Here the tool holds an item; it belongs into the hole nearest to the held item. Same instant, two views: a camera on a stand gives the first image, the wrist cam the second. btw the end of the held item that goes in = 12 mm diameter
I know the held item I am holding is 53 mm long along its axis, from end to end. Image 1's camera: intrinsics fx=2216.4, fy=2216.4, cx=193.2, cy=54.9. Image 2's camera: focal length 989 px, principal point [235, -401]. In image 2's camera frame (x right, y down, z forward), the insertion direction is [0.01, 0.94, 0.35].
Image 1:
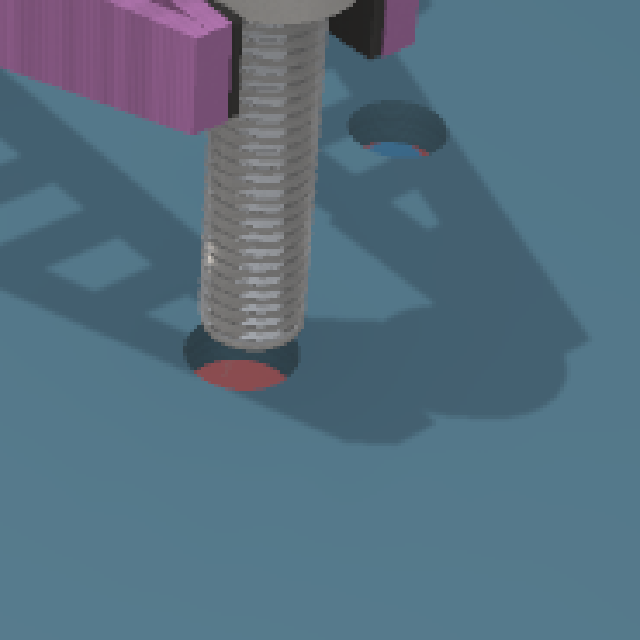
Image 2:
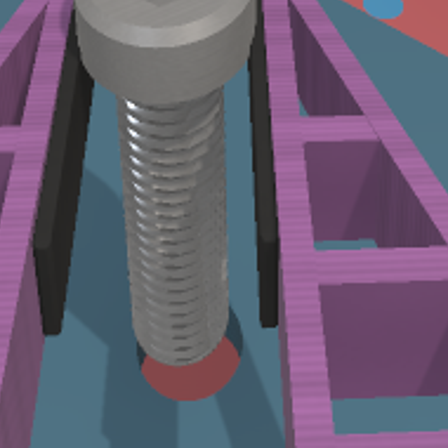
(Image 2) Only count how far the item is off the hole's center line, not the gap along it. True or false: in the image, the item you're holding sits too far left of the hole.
True
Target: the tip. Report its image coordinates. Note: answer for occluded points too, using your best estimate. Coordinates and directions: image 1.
[251, 319]
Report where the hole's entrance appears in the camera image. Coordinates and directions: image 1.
[241, 351]
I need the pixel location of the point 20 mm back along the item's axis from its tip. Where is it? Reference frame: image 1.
[260, 172]
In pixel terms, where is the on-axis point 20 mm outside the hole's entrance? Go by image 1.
[250, 208]
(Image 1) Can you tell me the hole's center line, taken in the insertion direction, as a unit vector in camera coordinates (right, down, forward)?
[-0.03, 0.84, 0.54]
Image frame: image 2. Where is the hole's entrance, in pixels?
[189, 342]
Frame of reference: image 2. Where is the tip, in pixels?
[180, 316]
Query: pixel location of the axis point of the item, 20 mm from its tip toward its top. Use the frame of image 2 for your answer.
[175, 197]
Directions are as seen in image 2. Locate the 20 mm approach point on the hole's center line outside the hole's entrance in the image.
[184, 226]
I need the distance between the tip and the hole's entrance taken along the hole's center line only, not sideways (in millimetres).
4.4
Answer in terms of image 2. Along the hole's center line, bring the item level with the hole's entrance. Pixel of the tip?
[182, 341]
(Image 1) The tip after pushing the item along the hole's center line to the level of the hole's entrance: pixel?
[249, 349]
